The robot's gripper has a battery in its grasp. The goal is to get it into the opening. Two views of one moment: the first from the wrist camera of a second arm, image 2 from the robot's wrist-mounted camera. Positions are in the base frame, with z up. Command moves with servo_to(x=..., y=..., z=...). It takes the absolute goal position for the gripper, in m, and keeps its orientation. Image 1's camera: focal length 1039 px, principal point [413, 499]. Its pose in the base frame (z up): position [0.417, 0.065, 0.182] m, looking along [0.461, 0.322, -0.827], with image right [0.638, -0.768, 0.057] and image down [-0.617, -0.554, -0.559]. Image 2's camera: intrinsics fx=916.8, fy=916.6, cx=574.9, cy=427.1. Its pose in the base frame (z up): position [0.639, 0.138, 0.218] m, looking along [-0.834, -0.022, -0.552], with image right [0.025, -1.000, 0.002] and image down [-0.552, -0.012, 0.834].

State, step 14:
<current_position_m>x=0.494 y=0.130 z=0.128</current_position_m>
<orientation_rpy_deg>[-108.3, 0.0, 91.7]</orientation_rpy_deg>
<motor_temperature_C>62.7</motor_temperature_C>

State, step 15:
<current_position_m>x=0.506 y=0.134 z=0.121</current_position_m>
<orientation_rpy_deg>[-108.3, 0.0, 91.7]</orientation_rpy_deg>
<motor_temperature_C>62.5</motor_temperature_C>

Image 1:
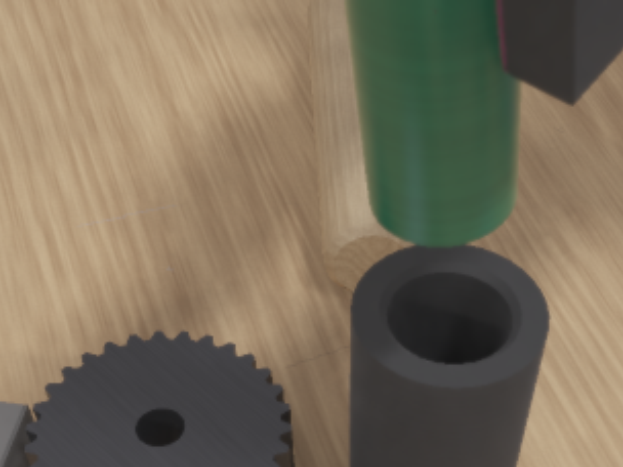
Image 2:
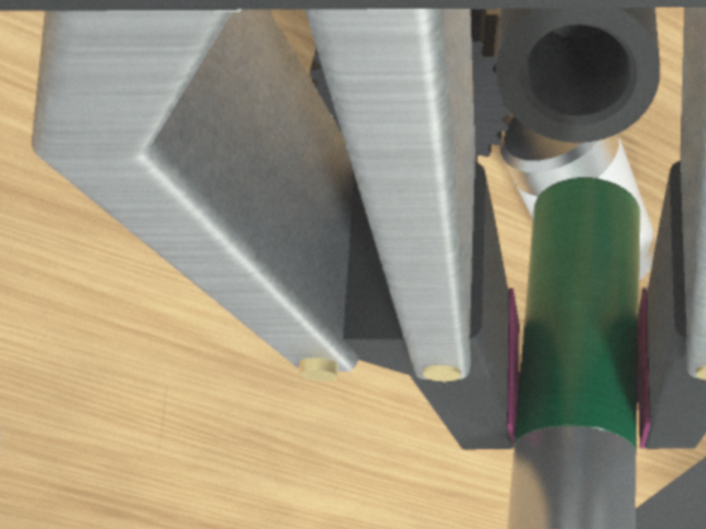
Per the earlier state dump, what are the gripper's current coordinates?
x=0.506 y=0.134 z=0.121

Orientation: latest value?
[-108.3, 0.0, 91.7]

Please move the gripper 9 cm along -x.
servo_to(x=0.416, y=0.134, z=0.121)
